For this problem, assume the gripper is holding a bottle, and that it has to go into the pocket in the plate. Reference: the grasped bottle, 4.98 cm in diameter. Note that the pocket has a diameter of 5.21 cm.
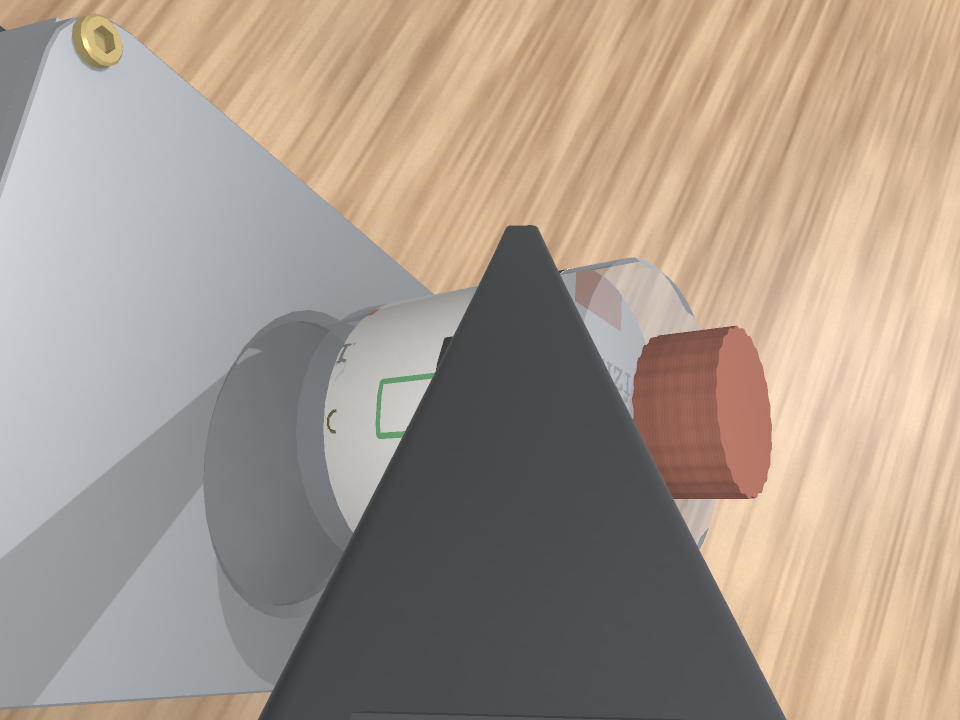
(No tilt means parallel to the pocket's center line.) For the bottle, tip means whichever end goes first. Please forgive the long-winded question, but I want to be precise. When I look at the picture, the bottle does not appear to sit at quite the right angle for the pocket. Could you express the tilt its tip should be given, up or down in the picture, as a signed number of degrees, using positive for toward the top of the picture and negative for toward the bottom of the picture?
+4°
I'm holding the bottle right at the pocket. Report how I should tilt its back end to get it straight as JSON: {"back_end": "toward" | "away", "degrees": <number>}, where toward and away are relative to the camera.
{"back_end": "away", "degrees": 11}
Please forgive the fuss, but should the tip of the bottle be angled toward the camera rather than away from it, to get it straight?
Yes
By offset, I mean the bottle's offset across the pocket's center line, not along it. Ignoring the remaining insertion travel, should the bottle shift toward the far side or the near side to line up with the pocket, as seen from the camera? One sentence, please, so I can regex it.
It should shift toward the near side.
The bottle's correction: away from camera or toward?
Toward the camera.
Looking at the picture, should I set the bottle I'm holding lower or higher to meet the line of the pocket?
lower
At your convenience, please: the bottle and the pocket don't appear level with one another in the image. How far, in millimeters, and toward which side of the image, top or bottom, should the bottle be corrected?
Toward the bottom, 5.5 mm
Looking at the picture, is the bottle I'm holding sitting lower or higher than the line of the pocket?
higher
